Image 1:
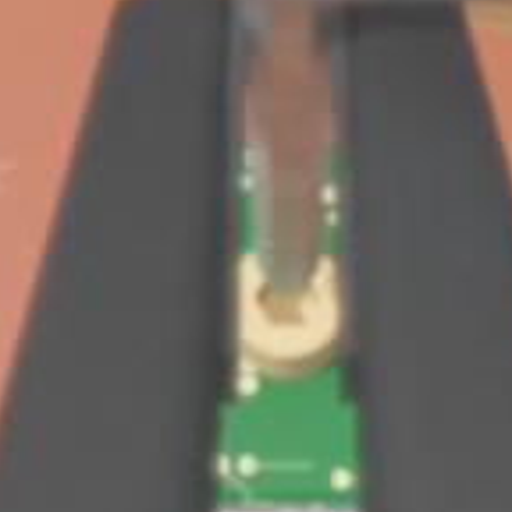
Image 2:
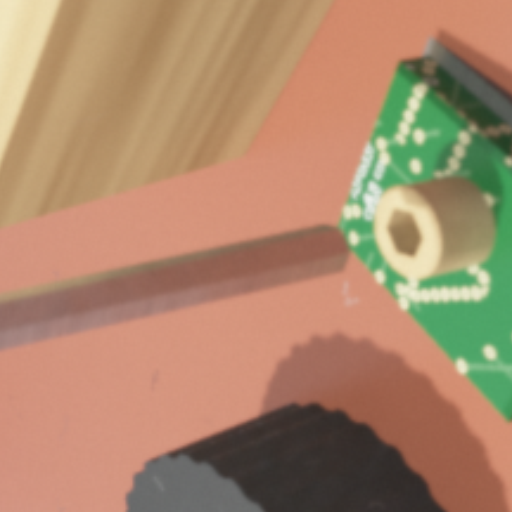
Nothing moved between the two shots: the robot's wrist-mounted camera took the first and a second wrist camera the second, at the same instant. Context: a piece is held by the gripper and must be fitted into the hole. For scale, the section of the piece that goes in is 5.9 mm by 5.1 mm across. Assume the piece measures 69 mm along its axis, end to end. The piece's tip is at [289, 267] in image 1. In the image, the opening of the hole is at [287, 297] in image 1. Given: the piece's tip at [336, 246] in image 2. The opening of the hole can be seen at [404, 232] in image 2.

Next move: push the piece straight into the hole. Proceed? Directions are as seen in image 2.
Yes. It's lined up and straight, so push it straight in.
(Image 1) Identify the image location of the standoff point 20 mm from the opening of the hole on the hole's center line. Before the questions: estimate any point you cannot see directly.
[287, 230]
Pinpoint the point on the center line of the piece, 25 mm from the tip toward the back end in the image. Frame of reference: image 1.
[288, 174]
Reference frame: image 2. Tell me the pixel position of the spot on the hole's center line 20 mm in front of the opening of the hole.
[257, 265]
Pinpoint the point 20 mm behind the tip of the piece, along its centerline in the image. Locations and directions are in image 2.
[183, 280]
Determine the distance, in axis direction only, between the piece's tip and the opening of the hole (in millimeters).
9
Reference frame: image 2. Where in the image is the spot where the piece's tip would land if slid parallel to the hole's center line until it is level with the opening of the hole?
[404, 232]
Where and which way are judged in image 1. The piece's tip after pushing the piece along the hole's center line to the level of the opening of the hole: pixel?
[289, 297]
